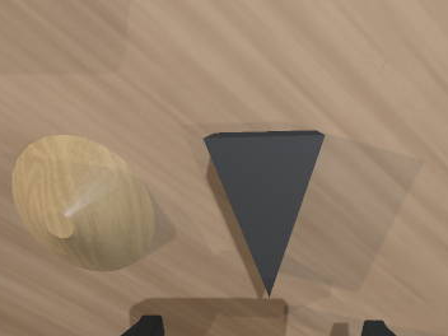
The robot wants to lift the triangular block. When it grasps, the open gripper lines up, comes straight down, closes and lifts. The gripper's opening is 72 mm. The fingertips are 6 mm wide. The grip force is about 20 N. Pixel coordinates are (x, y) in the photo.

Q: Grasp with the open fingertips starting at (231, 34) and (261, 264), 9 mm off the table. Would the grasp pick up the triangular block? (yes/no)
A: no
